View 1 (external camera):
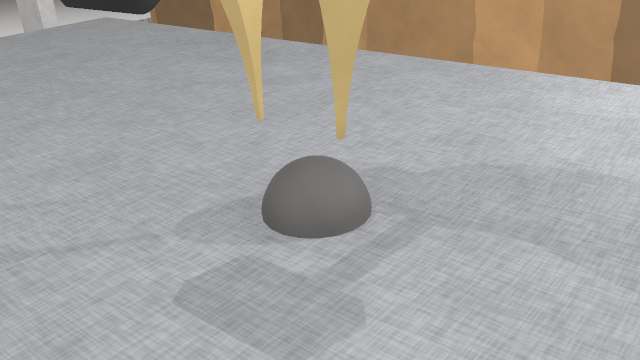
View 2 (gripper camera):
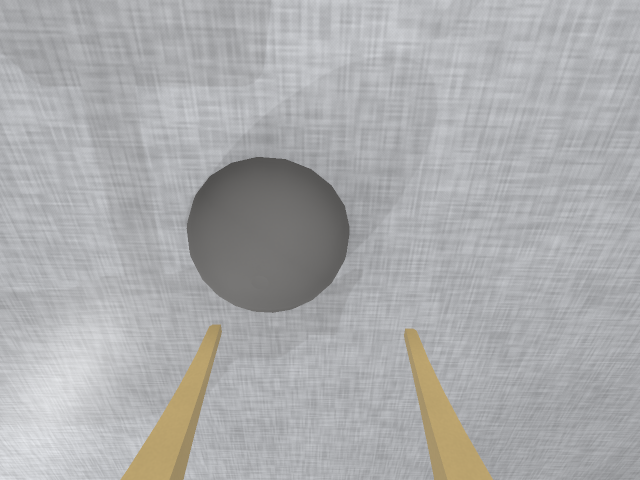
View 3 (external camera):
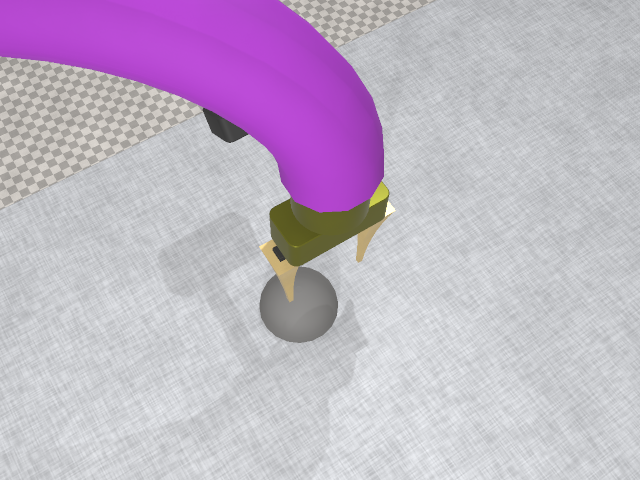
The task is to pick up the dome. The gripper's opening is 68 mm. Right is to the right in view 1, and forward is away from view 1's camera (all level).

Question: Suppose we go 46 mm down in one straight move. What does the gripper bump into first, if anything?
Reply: The dome
